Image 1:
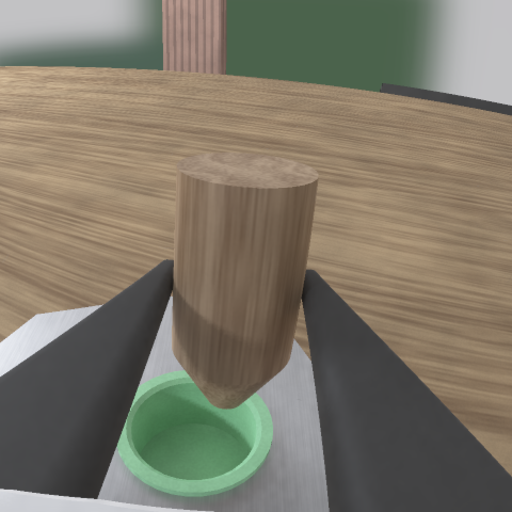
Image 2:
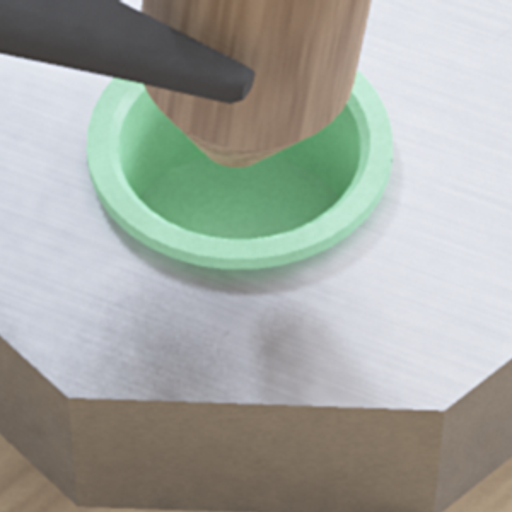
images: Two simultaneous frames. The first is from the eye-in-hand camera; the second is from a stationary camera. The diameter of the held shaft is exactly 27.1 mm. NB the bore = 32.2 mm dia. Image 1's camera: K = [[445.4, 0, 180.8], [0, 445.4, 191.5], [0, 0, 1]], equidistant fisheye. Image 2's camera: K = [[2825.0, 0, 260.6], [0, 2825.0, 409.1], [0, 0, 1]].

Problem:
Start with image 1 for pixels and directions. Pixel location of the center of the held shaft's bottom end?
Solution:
(225, 396)

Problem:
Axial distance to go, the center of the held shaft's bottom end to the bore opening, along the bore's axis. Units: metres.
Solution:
0.0091 m

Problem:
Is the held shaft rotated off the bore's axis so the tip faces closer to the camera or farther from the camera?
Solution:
Closer

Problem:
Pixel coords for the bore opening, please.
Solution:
(194, 425)

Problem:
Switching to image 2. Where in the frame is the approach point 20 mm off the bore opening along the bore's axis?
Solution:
(239, 34)

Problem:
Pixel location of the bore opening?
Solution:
(239, 139)

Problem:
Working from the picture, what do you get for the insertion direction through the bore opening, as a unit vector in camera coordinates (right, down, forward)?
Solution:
[-0.01, 0.58, 0.81]

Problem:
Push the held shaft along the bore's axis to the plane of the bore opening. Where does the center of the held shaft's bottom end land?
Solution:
(234, 185)

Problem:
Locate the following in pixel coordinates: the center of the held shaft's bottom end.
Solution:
(234, 139)

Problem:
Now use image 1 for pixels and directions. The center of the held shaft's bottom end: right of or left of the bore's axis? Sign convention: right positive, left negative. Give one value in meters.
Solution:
0.0075

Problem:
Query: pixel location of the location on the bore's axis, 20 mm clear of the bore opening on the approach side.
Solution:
(194, 373)

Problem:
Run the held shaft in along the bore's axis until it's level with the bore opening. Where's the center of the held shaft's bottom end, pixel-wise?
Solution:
(223, 418)

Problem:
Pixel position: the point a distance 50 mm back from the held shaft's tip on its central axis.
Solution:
(245, 203)

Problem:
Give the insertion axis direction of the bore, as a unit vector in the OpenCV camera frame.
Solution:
[0.01, 0.92, 0.40]

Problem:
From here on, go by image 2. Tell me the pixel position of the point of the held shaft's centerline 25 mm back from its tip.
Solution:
(253, 14)

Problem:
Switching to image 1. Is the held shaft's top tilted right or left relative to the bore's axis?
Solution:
Right

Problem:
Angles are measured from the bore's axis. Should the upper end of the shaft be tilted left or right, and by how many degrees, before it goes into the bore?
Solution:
Left, 2 degrees

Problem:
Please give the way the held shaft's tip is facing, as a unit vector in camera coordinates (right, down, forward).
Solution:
[-0.03, 0.96, 0.29]

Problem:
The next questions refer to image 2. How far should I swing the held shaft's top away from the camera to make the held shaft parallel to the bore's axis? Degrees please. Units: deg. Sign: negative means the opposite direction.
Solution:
4

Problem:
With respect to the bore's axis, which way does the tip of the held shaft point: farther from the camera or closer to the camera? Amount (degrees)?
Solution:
Farther, 4°
